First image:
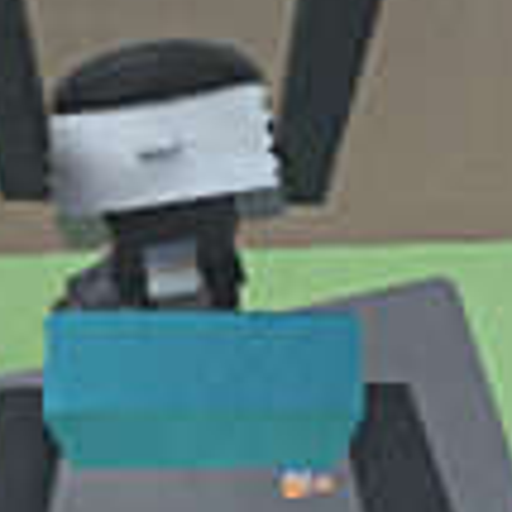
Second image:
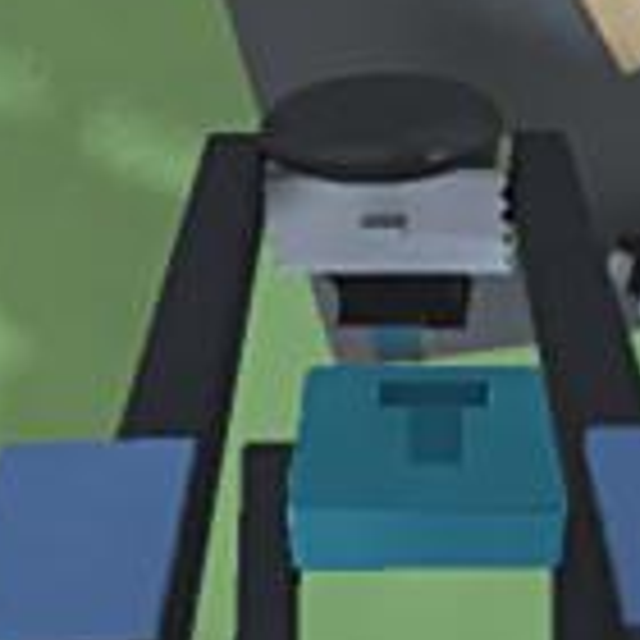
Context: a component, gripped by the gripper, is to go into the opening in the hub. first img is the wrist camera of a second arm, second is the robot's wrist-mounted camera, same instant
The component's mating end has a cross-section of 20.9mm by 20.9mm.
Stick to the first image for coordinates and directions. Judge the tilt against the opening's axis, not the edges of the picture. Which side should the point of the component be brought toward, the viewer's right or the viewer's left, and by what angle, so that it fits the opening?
The viewer's left, 6.1°
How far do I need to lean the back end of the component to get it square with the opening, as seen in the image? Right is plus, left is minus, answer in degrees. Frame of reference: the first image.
6.1°
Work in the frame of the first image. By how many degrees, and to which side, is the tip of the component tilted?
6.1° to the right
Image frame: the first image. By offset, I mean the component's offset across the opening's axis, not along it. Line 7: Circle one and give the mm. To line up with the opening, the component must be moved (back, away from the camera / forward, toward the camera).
Forward, toward the camera, 12 mm
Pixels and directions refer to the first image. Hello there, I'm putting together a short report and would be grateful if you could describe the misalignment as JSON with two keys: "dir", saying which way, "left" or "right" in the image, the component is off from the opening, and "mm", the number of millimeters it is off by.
{"dir": "left", "mm": 5}
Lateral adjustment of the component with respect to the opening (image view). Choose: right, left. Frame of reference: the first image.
Right
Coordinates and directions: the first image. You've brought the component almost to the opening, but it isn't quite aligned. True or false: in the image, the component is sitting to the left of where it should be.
True
